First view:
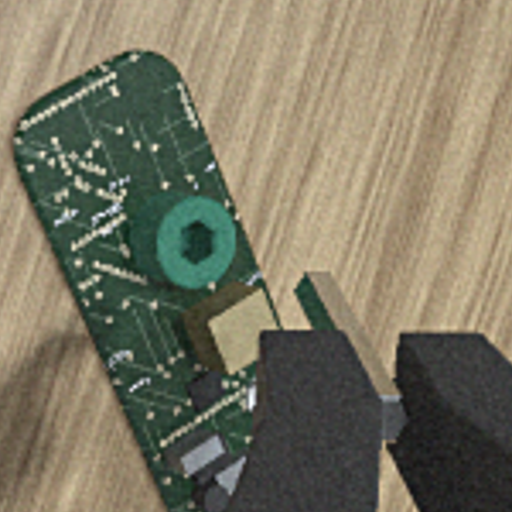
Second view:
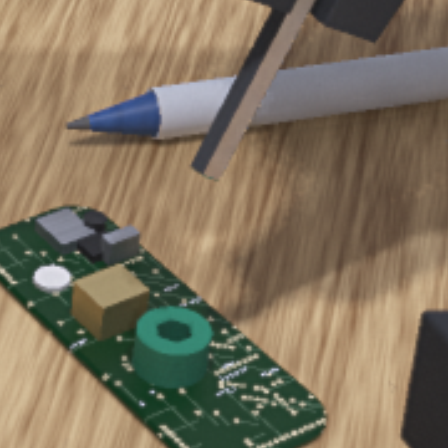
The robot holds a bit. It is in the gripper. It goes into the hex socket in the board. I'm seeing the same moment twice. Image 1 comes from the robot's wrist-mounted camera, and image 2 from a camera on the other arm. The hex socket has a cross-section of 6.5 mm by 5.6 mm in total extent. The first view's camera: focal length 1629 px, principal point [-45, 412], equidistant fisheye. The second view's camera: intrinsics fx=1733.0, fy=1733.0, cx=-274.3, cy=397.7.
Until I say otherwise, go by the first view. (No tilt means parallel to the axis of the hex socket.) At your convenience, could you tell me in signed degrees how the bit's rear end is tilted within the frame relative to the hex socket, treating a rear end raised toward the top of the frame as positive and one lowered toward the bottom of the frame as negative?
-17°
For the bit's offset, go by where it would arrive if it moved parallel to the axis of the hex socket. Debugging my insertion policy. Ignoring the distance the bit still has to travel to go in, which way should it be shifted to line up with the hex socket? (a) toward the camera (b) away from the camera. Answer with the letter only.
b
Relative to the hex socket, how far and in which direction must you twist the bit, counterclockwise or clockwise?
Twist it 24° counterclockwise.
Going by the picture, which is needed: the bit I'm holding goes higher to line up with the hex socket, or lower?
higher
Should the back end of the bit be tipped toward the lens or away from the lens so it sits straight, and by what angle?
Away from the lens, 20°
